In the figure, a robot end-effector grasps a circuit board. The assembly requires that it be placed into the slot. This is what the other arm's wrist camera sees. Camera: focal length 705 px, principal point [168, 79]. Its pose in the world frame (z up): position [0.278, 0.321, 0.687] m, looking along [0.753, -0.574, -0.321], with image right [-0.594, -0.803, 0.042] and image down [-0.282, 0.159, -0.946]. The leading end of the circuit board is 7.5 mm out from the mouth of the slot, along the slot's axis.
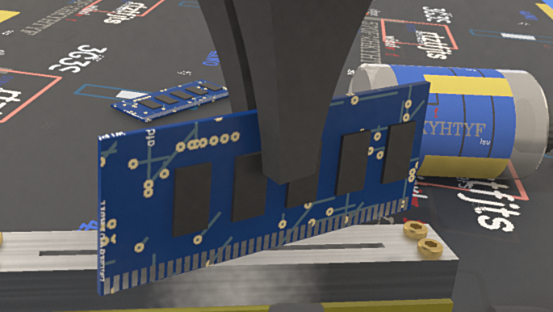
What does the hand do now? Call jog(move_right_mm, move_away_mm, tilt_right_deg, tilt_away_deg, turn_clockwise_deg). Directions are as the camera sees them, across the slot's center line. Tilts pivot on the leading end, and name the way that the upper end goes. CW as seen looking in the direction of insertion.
jog(-12.6, 8.2, 0, 0, 22)
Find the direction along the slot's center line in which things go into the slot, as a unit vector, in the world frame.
[0.00, 0.00, -1.00]
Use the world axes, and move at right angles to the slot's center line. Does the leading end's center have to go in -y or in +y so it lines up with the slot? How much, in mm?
+y, 3 mm
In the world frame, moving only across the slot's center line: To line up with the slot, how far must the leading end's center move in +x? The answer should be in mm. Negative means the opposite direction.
15
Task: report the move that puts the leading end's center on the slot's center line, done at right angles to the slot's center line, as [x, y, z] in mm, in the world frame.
[14.7, 3.2, 0.0]
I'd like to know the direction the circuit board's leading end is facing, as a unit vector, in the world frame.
[-0.01, -0.01, -1.00]
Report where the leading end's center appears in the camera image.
[271, 246]
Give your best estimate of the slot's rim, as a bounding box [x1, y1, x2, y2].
[44, 243, 380, 255]
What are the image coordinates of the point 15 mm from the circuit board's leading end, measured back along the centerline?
[277, 186]
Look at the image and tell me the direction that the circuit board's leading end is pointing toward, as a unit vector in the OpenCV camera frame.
[-0.03, 0.95, 0.32]
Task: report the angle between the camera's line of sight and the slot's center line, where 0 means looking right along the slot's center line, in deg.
58.0°
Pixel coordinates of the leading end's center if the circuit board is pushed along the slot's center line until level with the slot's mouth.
[269, 275]
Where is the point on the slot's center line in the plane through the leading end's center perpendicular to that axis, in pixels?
[218, 221]
